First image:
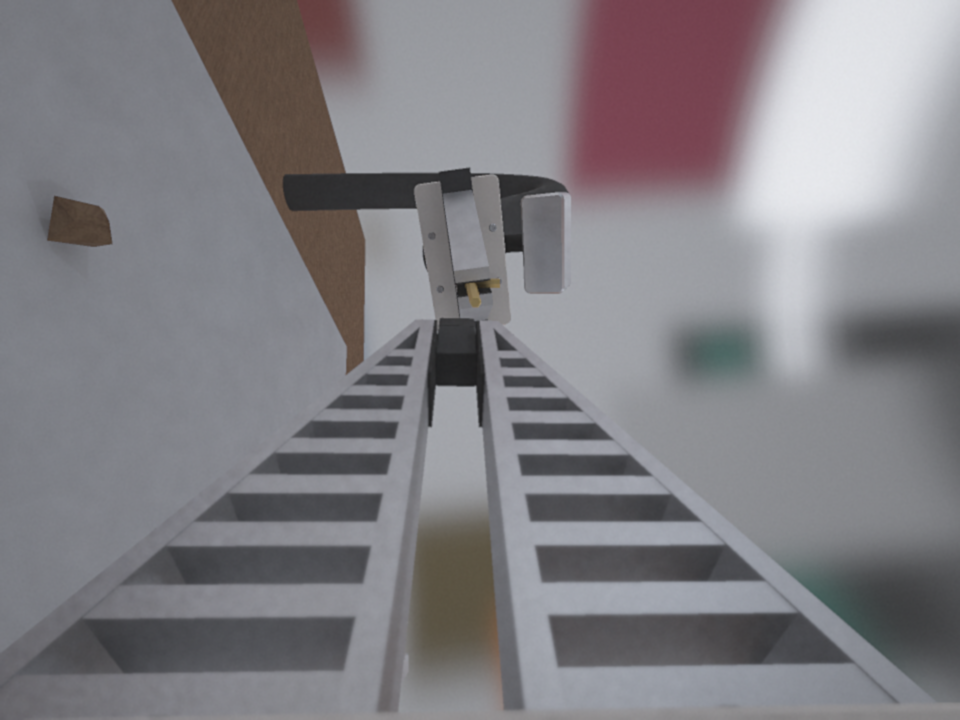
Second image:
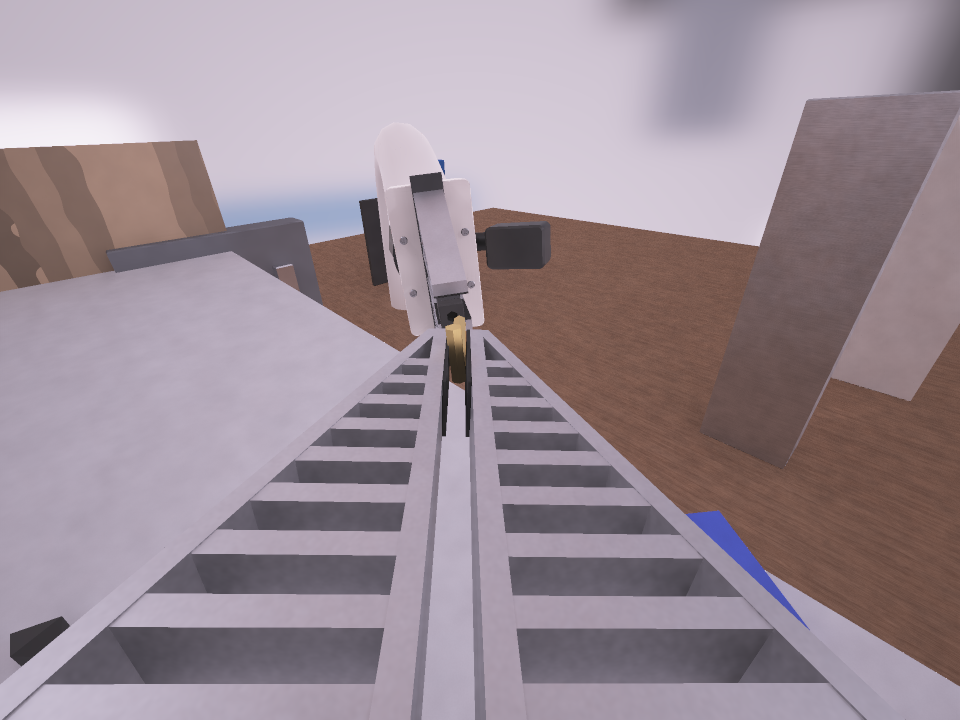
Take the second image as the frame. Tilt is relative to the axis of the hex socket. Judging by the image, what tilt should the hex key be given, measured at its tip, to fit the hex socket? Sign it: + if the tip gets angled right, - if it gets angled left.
-7°
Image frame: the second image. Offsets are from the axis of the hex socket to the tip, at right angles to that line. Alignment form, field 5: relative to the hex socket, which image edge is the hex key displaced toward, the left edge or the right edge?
Right edge
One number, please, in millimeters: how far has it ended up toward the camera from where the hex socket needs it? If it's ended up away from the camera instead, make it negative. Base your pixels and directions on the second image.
+6.4 mm
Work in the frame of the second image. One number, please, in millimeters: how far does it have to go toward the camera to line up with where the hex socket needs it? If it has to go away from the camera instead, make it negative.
-6.4 mm
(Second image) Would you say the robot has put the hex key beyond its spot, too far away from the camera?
No
